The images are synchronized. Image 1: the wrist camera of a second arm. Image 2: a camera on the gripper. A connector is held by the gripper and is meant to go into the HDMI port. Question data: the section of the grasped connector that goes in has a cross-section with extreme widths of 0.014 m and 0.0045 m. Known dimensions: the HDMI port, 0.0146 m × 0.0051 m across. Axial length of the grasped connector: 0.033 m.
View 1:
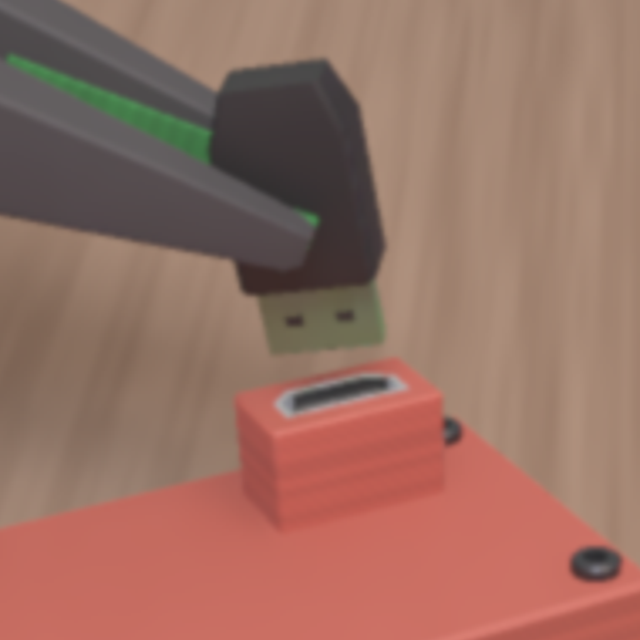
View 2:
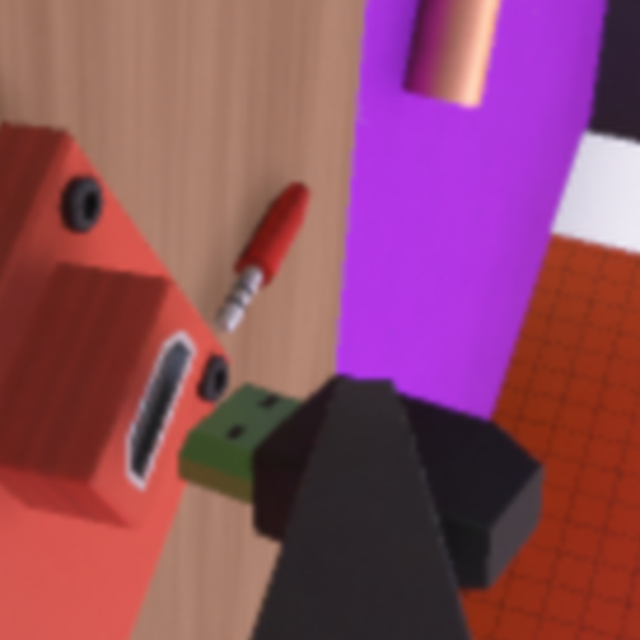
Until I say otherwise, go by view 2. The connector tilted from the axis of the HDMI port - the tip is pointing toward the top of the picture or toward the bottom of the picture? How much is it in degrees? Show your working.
Tip at (216, 423)
30 mm back along its center line: (490, 517)
If it were straight, that would be at (505, 476)
The difference has a component of 43.3 px toward the bottom of the picture
At about 10.98 px/mm, that's 43.3 / 10.98 = 3.9 mm
Its tail end leans asin(3.9 / 30) = 7° that way, so its tip points toward the top of the picture
Answer: Up, 7 degrees
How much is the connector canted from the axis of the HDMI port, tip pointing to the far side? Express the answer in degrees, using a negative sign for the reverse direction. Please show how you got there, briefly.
If it were straight, the connector would be seen about 65° from end-on
It's seen about 62° from end-on
Its tail end leans 65 - 62 = 3° to the near side, so its tip points to the far side
Answer: 3
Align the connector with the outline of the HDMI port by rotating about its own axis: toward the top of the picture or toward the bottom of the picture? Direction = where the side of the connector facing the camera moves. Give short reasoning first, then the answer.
Across its tip, its midline runs from (216, 404) to (217, 442)
Matched to the HDMI port, that would run from (209, 413) to (224, 432)
So it's rolled about 34° toward the top of the picture
Answer: Down
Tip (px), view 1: (329, 342)
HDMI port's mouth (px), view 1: (337, 392)
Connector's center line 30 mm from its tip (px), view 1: (277, 98)
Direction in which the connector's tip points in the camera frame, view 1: [0.17, 0.77, 0.62]
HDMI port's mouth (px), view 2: (157, 405)
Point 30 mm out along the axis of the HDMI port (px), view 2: (437, 455)
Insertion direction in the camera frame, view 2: [-0.93, -0.12, 0.35]
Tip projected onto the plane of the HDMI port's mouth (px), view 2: (156, 412)
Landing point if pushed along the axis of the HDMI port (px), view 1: (333, 394)
